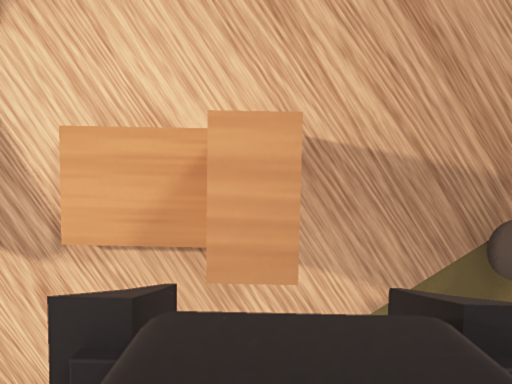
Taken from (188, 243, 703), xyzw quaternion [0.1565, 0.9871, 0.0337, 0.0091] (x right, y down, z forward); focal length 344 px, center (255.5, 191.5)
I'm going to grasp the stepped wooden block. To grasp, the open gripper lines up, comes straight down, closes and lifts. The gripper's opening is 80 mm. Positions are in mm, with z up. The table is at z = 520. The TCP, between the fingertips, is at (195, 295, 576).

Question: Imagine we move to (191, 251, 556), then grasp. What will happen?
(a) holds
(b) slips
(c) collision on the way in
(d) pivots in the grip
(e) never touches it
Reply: a

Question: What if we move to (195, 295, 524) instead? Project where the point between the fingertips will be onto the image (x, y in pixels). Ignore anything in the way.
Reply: (275, 267)

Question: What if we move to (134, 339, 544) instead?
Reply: (427, 326)
